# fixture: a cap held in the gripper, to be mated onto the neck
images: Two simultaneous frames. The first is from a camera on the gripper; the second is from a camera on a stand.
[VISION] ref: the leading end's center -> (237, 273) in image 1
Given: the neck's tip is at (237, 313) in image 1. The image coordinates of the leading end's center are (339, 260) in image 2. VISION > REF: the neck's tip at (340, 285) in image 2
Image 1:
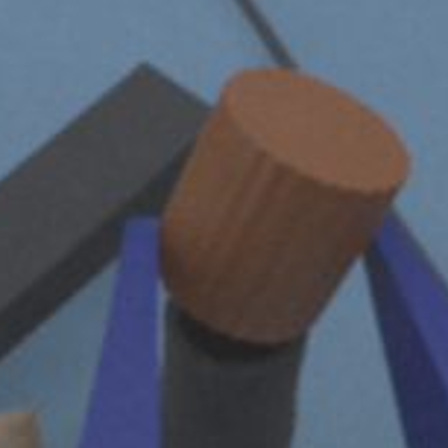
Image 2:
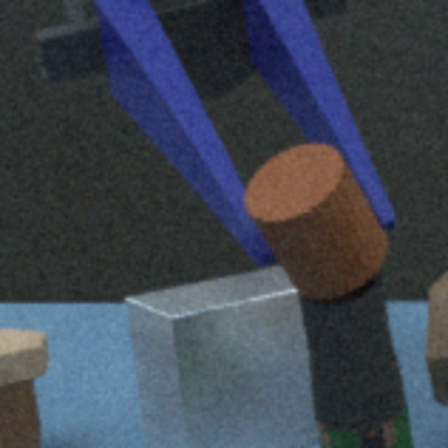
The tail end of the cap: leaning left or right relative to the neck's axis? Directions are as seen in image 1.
right
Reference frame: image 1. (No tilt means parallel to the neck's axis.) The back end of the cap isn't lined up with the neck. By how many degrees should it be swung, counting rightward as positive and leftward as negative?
-18°
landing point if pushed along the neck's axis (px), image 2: (343, 287)
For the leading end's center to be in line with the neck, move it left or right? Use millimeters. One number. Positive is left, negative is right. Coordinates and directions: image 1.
-0.8
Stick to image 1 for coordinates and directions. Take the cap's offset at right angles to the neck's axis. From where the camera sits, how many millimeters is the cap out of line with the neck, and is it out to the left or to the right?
0.8 mm, to the left
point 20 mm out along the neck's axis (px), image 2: (329, 223)
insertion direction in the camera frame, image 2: [0.10, 0.80, 0.59]
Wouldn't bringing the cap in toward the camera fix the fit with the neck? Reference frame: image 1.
Yes
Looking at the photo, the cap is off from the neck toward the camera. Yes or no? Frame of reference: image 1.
No
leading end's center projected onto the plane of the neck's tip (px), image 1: (234, 305)
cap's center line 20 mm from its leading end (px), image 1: (287, 183)
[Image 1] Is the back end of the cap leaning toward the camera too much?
No
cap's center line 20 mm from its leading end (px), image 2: (310, 211)
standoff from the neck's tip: 8.8 mm
